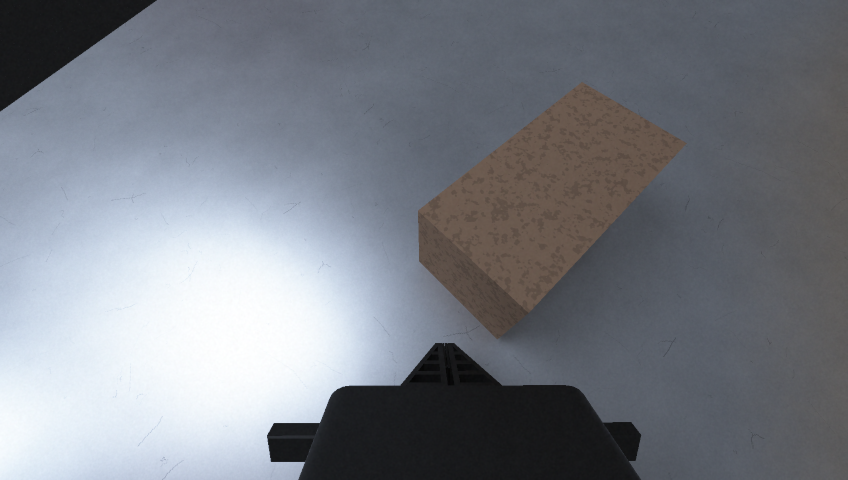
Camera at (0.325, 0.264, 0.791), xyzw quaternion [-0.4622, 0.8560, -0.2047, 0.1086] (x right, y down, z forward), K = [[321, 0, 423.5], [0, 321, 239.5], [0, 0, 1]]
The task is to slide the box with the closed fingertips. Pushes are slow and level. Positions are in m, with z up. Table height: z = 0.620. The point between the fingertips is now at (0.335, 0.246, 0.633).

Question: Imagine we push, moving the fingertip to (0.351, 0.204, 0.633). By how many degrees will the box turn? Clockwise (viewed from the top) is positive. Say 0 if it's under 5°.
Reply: 0
